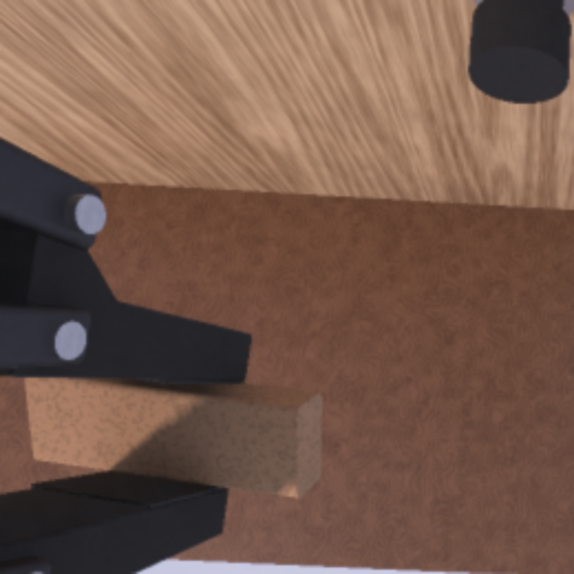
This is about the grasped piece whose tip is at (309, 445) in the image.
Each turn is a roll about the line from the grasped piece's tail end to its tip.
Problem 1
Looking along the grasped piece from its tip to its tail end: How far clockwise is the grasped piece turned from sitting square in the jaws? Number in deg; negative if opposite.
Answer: -17

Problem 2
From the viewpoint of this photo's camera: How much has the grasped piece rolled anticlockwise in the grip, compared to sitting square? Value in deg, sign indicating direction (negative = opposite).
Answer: 17

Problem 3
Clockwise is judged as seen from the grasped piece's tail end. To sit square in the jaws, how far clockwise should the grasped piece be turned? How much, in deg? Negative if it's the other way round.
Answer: -17
